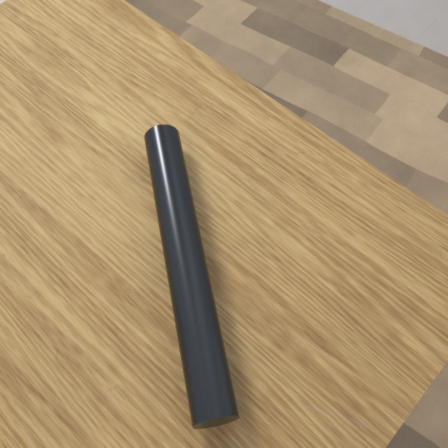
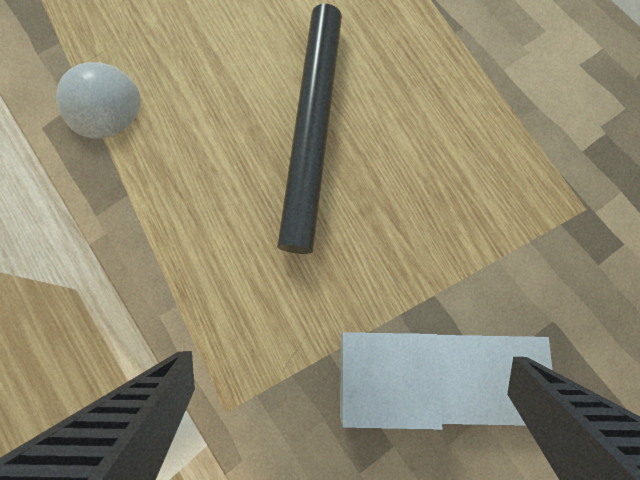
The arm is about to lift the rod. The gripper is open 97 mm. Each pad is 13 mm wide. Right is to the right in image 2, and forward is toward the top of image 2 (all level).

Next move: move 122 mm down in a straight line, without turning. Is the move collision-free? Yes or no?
Yes
